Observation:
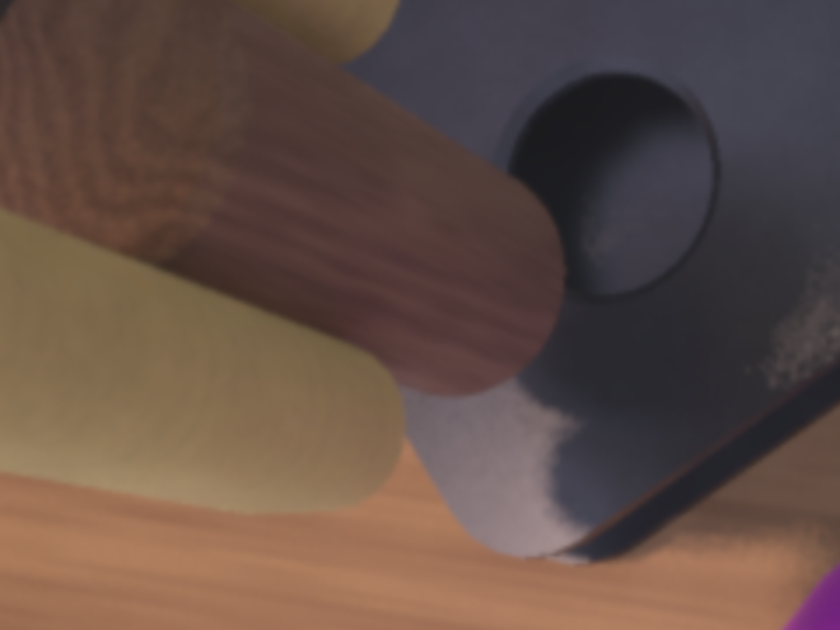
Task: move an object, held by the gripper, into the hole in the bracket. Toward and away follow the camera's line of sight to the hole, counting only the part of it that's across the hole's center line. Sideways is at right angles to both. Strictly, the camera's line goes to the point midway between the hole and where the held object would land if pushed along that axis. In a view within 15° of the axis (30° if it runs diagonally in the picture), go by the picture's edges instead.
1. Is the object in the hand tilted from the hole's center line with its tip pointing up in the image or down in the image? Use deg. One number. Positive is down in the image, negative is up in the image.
+0.5
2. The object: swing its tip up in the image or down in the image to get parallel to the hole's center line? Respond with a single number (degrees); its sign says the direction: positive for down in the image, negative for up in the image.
-0.5
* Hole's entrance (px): [602, 180]
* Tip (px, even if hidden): [462, 284]
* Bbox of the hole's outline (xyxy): [501, 67, 708, 292]
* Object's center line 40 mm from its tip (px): [157, 139]
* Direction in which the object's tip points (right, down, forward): [0.30, -0.03, 0.95]
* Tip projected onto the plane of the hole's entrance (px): [544, 320]
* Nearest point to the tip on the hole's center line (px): [526, 127]
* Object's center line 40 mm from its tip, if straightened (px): [157, 146]
